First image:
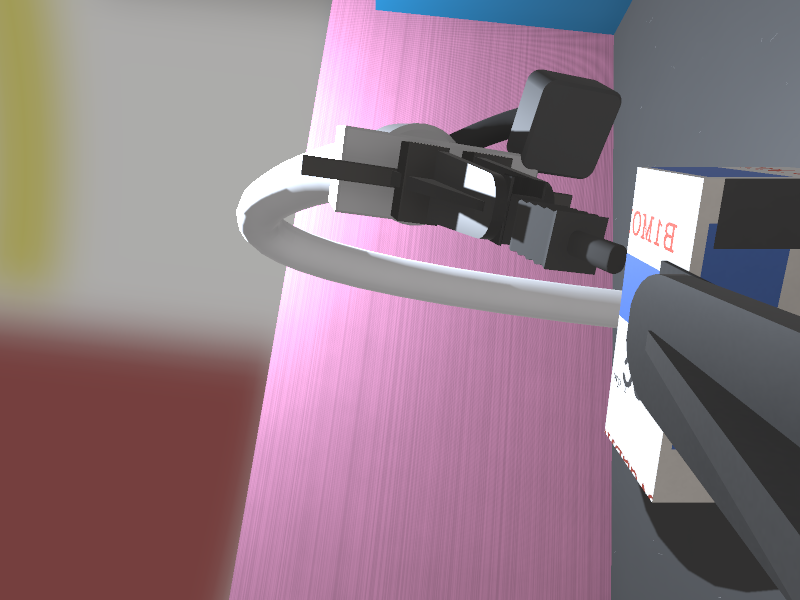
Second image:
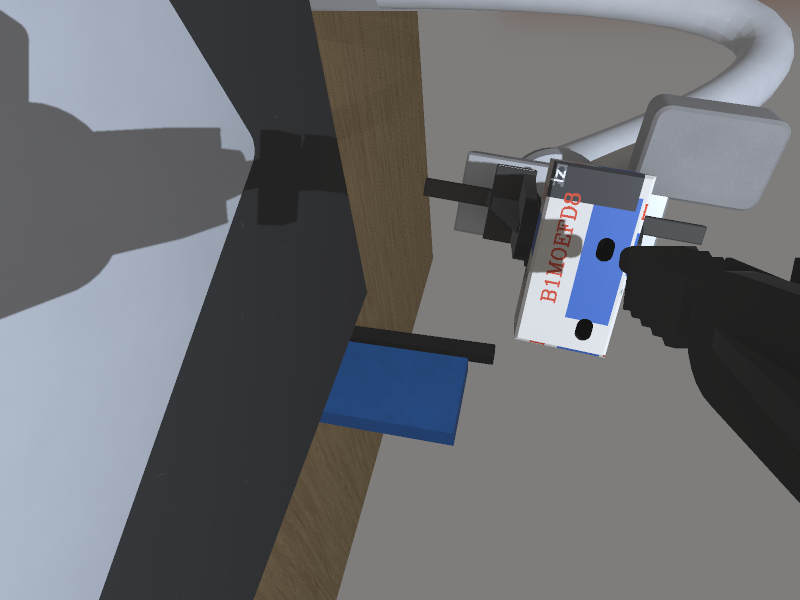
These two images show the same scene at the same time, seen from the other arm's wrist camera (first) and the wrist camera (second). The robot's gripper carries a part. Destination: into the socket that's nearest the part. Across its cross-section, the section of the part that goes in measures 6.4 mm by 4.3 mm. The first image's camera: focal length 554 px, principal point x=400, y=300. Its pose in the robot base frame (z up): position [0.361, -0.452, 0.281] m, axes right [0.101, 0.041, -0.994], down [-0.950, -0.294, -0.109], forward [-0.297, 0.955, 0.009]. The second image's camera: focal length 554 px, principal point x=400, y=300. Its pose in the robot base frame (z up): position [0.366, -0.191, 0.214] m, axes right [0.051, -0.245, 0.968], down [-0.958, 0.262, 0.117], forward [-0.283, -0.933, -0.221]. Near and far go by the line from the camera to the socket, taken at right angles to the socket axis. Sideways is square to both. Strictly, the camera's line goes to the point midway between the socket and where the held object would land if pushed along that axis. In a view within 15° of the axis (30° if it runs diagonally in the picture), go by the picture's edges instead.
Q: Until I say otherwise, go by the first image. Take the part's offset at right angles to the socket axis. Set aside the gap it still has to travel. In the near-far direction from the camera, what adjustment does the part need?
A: Move it farther from the camera.

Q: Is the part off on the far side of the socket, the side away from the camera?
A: No

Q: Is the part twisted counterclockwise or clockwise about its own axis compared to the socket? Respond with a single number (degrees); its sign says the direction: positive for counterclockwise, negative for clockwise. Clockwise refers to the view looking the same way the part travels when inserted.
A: 9

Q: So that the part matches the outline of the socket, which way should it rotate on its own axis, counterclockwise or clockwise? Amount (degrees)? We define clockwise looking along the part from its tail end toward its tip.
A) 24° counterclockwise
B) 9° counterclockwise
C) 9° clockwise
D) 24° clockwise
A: C

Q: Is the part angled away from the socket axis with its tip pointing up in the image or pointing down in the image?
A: up

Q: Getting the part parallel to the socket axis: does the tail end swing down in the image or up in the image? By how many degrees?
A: 6° up

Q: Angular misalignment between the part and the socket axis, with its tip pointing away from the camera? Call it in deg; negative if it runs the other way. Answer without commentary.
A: 10

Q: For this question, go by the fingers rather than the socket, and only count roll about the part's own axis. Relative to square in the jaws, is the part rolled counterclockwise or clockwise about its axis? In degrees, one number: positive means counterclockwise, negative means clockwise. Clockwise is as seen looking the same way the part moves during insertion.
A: 0

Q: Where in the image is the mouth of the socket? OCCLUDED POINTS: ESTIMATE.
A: x=662, y=282

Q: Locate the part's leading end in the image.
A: x=617, y=259

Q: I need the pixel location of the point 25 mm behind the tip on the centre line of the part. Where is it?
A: x=561, y=237

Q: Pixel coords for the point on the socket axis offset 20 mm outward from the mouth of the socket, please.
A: x=621, y=258

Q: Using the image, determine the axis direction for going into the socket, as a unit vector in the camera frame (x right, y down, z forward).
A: [0.00, 0.30, -0.95]

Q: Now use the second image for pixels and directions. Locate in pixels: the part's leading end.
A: x=627, y=259

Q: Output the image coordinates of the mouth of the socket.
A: x=605, y=249

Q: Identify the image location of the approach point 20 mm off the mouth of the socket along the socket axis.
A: x=617, y=265

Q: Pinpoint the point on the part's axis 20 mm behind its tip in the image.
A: x=663, y=281

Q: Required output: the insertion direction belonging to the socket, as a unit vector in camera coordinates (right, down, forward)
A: [0.20, -0.27, 0.94]

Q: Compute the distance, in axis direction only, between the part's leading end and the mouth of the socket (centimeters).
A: 1.48

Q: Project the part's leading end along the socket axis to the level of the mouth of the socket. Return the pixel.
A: x=617, y=248

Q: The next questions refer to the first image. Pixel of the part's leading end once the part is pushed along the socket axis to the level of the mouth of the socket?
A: x=647, y=278

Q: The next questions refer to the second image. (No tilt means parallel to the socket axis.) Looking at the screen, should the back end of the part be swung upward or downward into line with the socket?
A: upward
